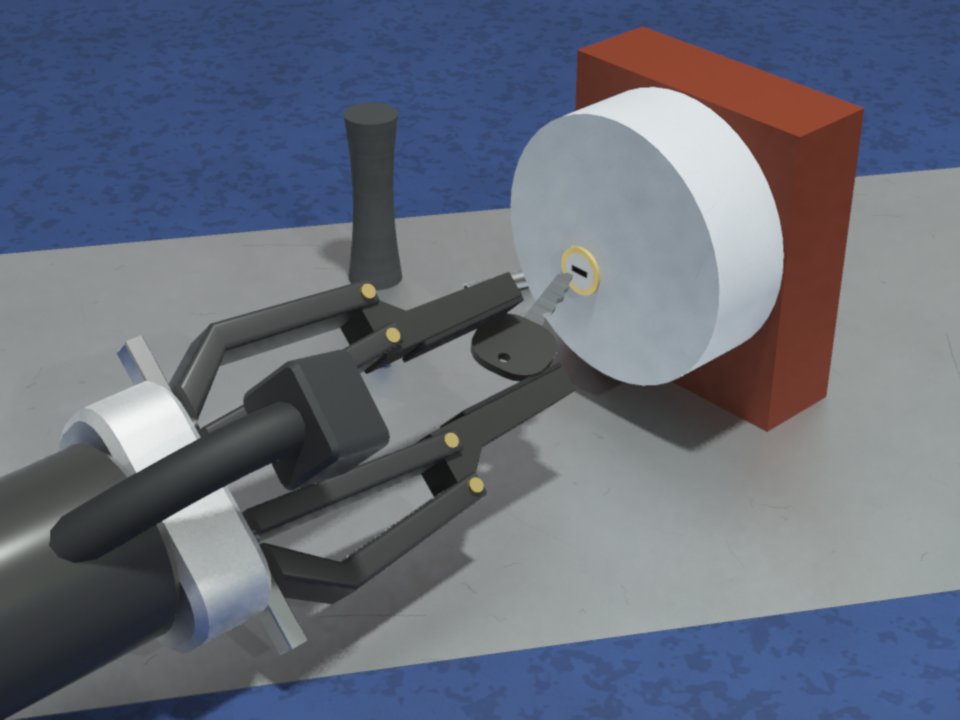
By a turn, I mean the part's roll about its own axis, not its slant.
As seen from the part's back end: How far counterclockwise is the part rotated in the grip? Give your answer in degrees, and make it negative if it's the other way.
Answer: 30
